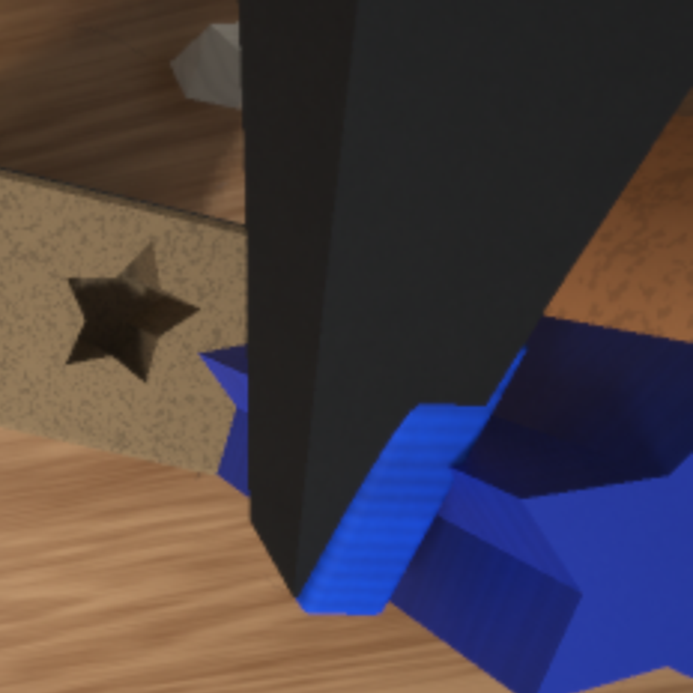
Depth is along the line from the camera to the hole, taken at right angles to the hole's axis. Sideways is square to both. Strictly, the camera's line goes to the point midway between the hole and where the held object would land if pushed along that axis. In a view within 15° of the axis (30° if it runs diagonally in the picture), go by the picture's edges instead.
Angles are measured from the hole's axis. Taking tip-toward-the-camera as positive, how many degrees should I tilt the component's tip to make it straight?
2 degrees

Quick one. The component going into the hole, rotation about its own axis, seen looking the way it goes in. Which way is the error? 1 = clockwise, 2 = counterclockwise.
2

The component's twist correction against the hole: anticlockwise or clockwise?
The twist correction is clockwise.
